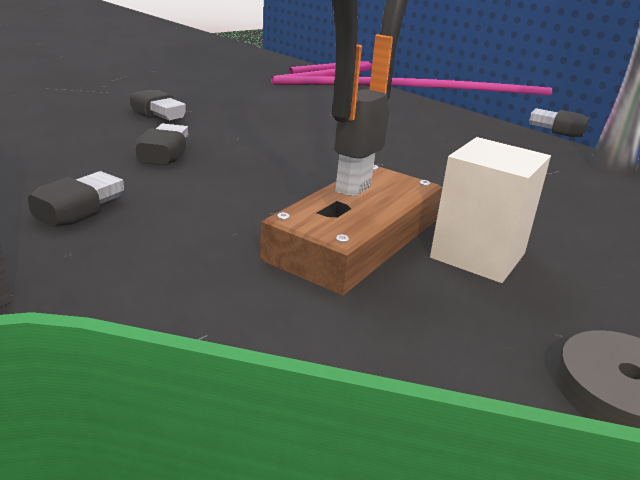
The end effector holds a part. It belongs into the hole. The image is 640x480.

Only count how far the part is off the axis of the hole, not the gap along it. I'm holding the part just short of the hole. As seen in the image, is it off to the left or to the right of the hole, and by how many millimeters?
To the right, 6 mm
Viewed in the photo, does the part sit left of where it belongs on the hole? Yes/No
No
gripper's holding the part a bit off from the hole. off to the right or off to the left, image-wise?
to the right
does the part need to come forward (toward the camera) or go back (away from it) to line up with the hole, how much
back, 3 mm
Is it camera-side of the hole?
Yes.
